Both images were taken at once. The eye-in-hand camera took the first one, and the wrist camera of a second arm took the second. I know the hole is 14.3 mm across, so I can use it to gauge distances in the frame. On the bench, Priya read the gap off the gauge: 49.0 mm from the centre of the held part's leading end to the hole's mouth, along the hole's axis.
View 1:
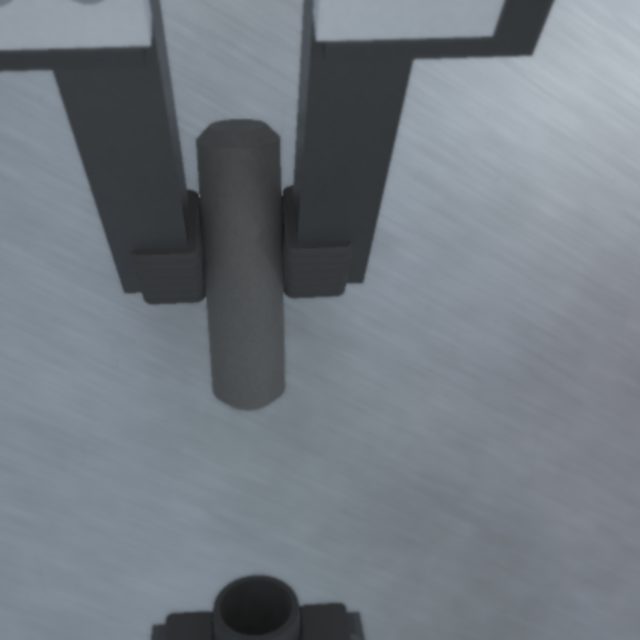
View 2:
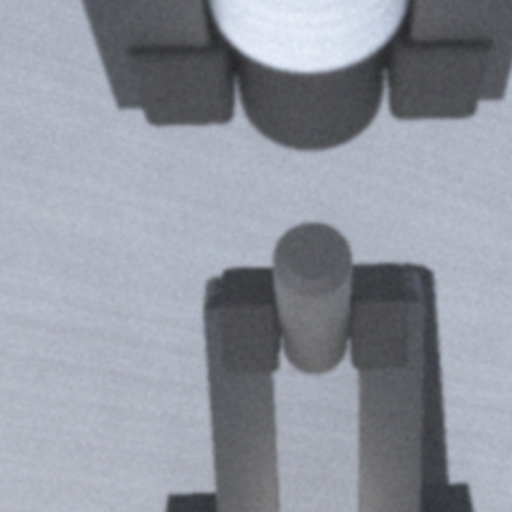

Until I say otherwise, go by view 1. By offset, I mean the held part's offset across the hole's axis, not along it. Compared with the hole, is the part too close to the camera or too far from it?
Too close
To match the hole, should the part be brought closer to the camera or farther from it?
Farther
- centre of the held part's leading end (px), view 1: (249, 397)
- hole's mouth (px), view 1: (256, 606)
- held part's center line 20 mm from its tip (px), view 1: (244, 289)
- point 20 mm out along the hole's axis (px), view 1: (252, 526)
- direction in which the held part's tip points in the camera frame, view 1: [0.02, 0.91, 0.41]
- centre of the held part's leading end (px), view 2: (312, 254)
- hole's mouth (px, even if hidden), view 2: (311, 85)
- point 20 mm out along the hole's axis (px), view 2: (313, 161)
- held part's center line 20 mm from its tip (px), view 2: (313, 298)
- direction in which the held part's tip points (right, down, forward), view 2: [0.02, -0.49, -0.87]
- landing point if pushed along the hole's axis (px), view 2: (307, 97)
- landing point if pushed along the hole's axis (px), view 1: (258, 612)
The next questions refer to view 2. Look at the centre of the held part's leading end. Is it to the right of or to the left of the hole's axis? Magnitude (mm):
left, 0.5 mm
